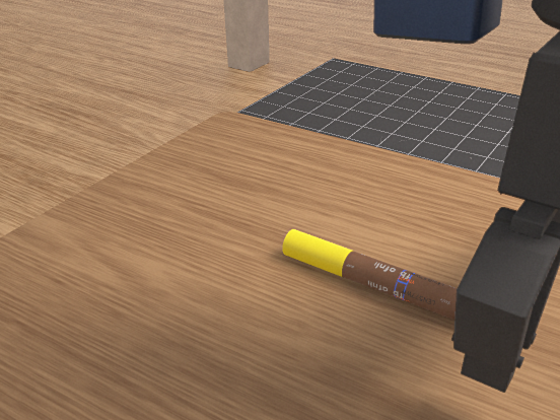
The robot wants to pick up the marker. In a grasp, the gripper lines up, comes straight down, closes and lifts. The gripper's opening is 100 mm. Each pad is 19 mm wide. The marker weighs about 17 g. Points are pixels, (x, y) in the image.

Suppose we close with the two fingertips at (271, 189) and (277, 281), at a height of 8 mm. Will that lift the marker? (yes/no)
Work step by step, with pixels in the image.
Way in: clear.
The fingers overlap it by 8 mm from their tips.
They only catch its edge, so the first finger pushes it aside.
Answer: no
